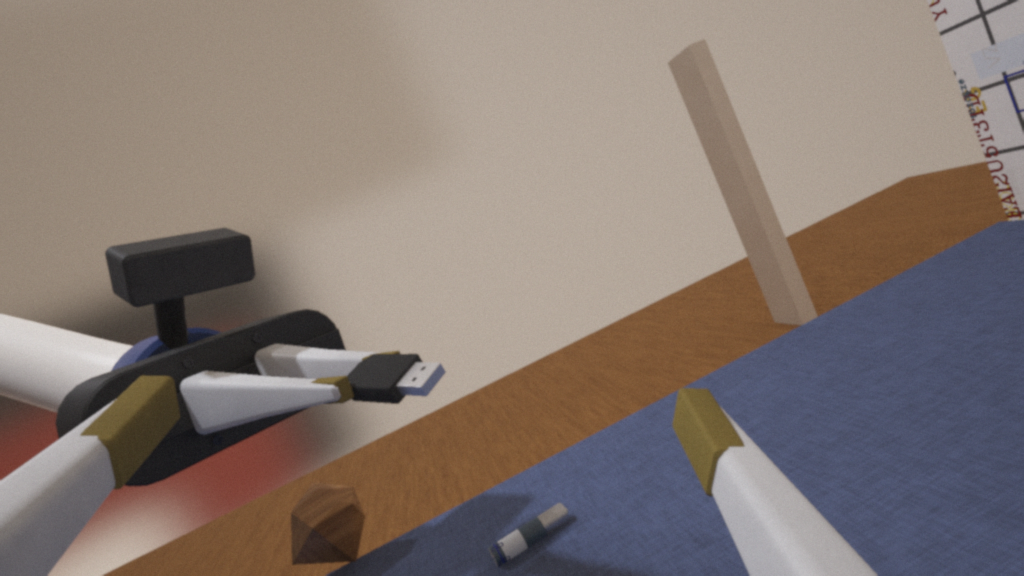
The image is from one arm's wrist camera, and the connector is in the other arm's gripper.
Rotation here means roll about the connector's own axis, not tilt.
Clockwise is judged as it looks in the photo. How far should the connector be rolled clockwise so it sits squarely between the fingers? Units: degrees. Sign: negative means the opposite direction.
20
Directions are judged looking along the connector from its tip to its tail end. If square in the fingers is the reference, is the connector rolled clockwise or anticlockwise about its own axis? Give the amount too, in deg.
20° anticlockwise
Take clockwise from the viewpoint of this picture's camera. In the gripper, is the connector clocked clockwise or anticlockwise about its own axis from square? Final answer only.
Anticlockwise
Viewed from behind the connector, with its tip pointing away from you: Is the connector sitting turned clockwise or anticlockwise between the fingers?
Clockwise
